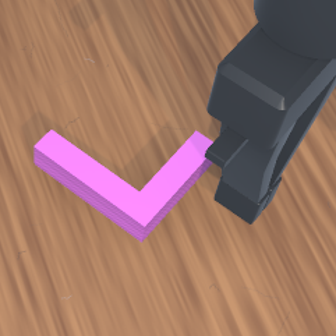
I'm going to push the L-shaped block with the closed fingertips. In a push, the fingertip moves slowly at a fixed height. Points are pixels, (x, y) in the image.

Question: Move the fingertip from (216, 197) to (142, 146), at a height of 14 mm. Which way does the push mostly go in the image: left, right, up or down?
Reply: left

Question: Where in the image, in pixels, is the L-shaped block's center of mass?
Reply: (128, 181)

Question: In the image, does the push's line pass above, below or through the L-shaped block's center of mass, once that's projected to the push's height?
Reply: Above it

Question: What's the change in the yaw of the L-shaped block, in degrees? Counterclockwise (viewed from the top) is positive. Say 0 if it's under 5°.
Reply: 30
